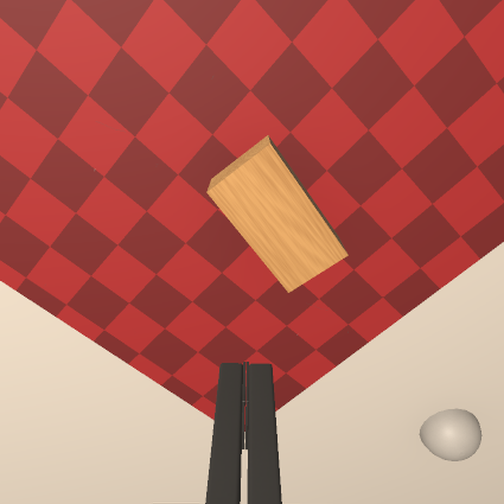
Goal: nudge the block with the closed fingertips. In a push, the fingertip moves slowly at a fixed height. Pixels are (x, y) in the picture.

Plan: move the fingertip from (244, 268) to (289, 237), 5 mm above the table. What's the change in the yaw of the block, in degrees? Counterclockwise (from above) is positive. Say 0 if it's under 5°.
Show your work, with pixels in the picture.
In the picture, it goes mostly right.
The center of mass is at (278, 216). Projected to the push's height, it's at (277, 211).
The push's line passes below the center of mass.
Pushing right, below the center of mass, turns it counterclockwise.
Answer: 34
